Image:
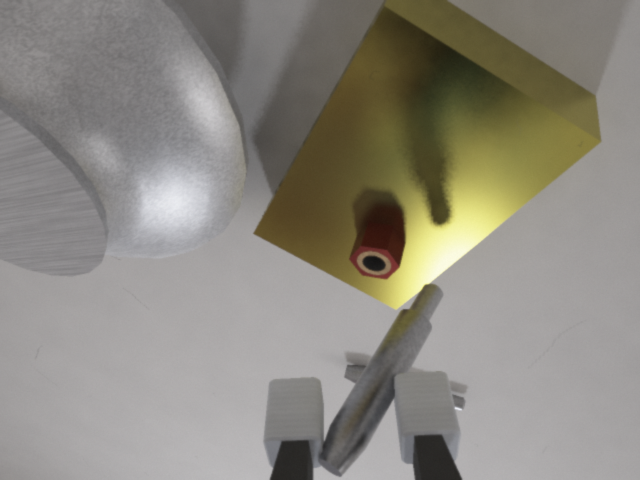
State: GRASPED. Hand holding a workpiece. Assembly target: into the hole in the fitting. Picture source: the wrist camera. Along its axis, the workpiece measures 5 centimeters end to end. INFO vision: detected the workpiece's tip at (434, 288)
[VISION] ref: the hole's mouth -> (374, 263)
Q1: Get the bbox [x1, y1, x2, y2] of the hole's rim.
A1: [362, 255, 385, 271]
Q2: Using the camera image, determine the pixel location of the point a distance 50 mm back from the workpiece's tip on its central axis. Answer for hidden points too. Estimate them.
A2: (329, 467)
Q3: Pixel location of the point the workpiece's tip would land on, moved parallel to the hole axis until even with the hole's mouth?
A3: (435, 284)
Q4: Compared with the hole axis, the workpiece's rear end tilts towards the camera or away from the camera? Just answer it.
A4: Away
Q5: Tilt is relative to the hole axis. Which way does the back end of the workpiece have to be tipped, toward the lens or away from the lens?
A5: Toward the lens
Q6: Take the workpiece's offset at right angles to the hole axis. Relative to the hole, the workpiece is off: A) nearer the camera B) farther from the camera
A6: B
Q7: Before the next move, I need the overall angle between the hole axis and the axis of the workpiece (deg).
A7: 16°
